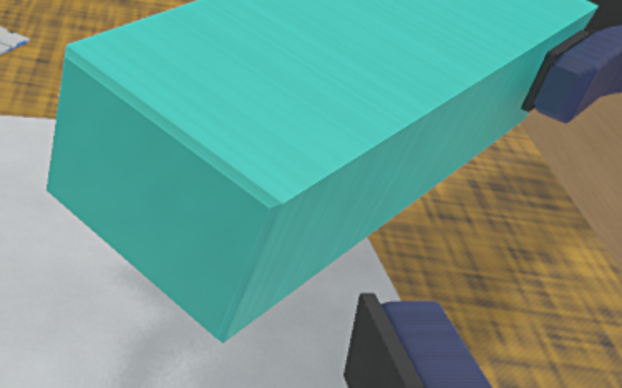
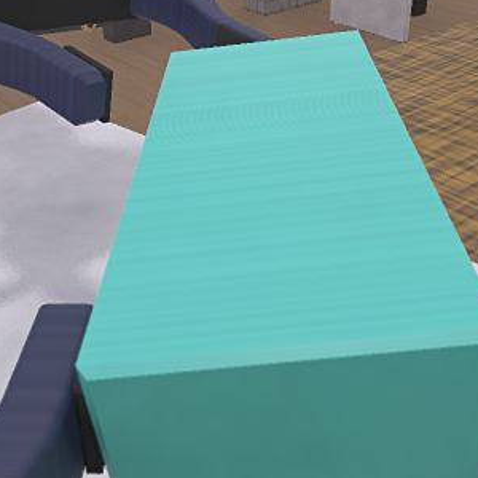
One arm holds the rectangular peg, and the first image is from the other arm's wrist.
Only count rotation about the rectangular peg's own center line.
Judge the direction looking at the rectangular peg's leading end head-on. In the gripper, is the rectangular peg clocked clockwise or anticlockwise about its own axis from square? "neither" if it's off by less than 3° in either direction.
Clockwise
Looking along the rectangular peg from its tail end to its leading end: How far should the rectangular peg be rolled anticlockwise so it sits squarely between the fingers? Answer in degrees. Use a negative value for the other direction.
-7
